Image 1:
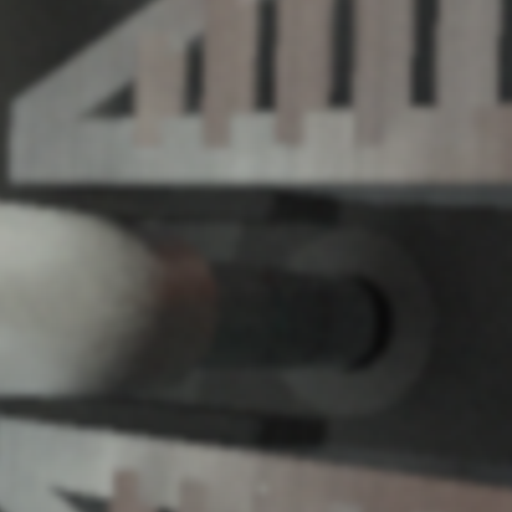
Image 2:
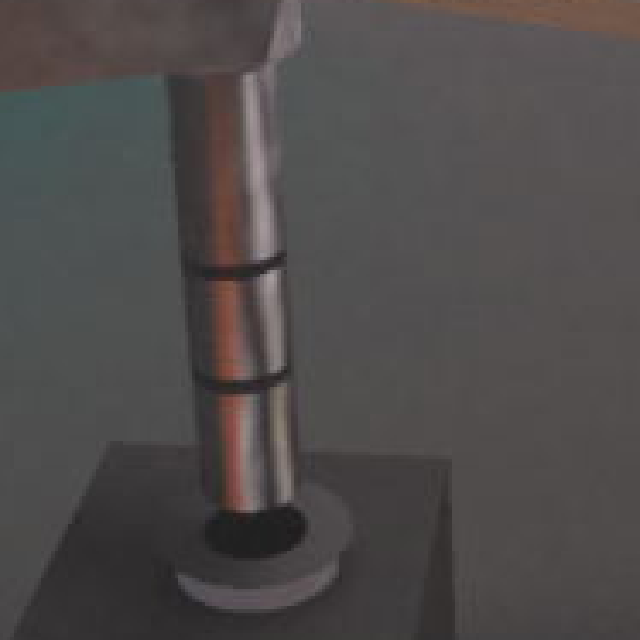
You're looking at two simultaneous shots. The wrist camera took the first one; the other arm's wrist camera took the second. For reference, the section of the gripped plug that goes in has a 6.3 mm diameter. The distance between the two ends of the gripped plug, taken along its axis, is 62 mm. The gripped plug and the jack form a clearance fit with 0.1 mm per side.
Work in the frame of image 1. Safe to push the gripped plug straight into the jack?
Yes. It's lined up and straight, so slide it straight in.
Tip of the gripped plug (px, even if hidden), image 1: [336, 323]
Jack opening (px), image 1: [349, 323]
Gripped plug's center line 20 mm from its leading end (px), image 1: [213, 314]
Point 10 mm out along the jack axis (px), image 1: [293, 319]
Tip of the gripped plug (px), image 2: [252, 495]
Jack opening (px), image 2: [255, 529]
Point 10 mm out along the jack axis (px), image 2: [244, 389]
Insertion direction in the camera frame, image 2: [0.07, 0.94, 0.34]
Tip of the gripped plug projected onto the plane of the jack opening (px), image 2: [255, 529]
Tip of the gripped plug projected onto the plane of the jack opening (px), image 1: [349, 323]
